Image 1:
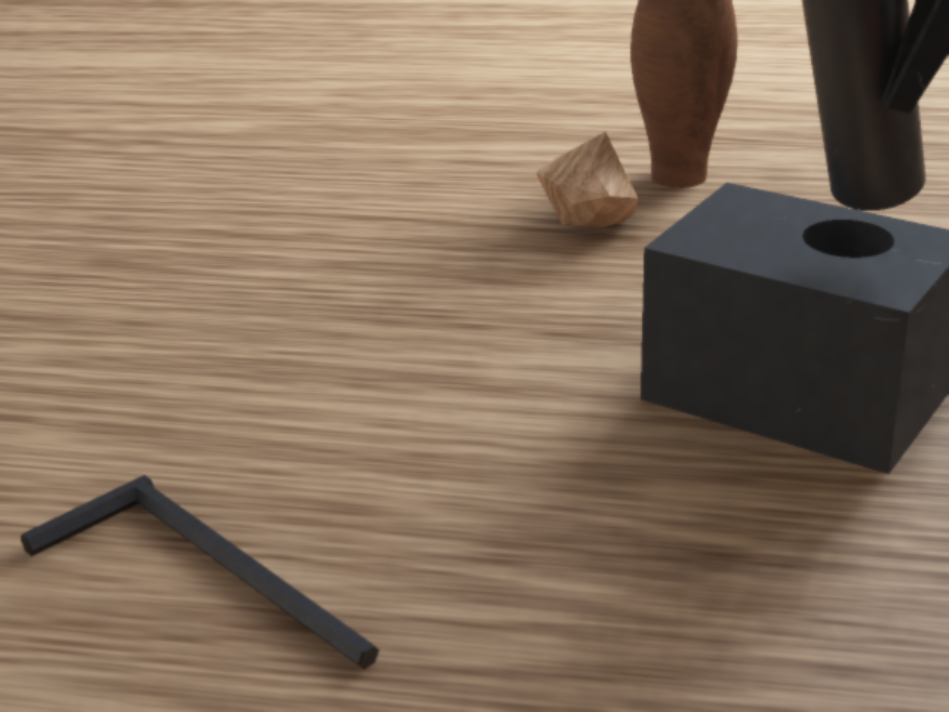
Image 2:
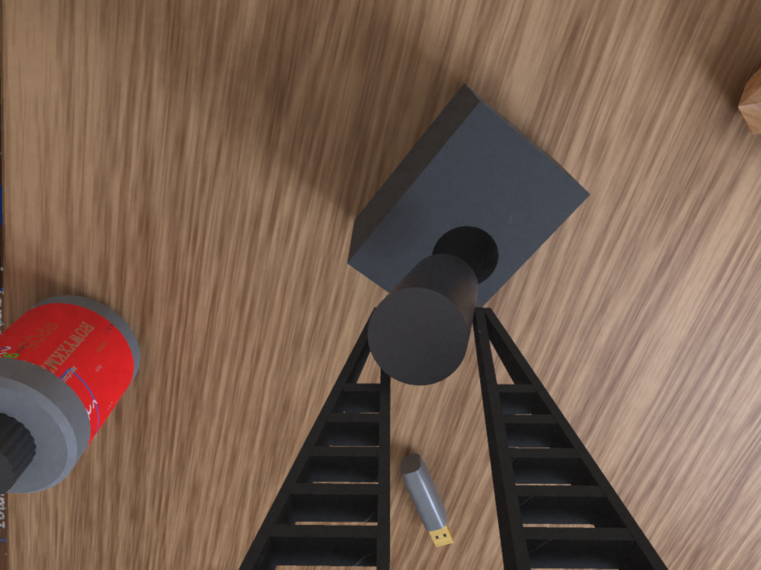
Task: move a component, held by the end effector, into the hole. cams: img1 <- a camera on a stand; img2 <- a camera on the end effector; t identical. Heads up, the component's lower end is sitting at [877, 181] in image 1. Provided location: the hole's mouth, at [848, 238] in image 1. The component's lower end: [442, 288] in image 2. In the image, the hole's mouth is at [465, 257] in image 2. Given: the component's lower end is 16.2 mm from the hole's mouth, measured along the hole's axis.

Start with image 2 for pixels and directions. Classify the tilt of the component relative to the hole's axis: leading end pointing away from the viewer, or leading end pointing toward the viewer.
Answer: Away
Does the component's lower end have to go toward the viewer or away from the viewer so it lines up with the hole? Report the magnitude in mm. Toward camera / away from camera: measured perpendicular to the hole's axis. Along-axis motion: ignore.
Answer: 0 mm
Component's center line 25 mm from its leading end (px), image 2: [432, 308]
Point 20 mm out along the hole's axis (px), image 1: [856, 151]
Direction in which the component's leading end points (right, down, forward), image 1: [0.27, 0.72, 0.64]
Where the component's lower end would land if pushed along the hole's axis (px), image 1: [870, 252]
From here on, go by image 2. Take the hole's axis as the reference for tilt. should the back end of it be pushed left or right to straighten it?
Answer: right
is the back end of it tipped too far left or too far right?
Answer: left
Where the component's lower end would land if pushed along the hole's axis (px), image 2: [438, 264]
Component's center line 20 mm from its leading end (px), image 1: [867, 100]
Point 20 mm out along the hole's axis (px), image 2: [473, 286]
